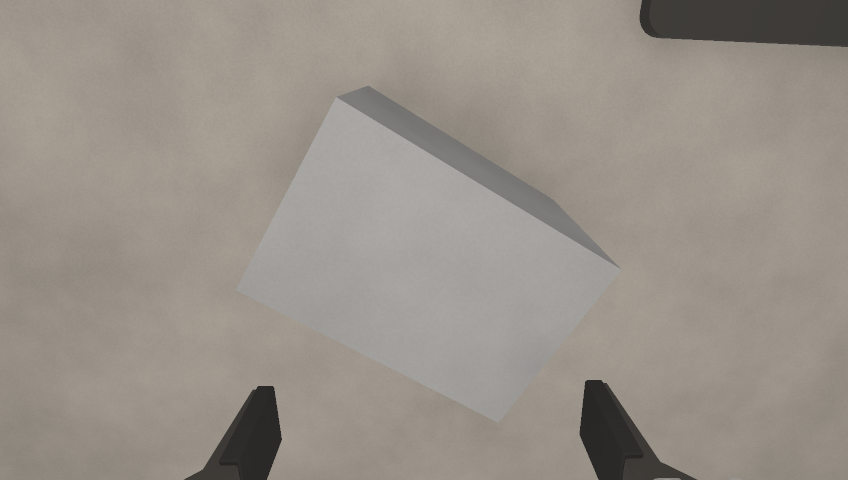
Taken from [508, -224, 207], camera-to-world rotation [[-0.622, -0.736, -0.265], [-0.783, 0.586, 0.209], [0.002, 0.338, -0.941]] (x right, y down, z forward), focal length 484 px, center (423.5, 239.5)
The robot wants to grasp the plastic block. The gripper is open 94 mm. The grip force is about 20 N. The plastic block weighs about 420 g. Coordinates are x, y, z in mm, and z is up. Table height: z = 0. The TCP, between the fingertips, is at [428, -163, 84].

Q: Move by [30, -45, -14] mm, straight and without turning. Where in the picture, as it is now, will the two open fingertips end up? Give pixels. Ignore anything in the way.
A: [329, 241] and [641, 235]

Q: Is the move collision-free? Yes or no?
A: No

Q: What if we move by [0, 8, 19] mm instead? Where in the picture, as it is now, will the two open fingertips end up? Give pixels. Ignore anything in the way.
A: [238, 474] and [578, 468]

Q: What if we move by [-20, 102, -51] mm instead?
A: [181, 479] and [383, 476]

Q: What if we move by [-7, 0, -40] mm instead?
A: [319, 356] and [559, 351]
